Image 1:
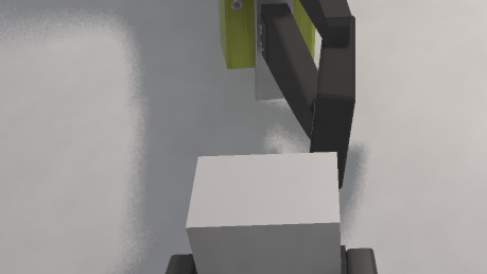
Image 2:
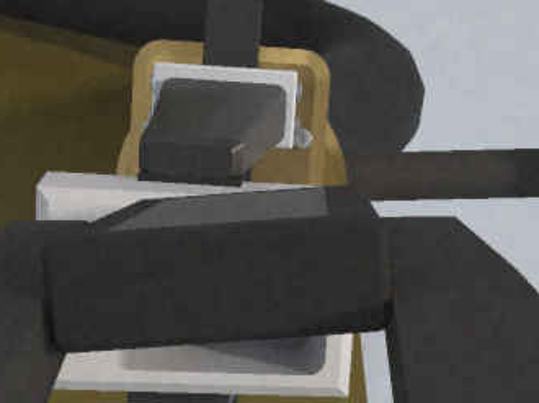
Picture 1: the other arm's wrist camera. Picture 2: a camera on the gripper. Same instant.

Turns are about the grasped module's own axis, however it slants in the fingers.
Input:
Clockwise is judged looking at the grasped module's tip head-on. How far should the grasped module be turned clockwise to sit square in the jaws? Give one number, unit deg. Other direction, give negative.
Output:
-3

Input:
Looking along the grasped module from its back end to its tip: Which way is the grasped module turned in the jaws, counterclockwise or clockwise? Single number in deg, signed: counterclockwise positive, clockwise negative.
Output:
3

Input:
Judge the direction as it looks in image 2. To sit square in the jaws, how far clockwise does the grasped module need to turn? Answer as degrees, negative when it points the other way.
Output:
3
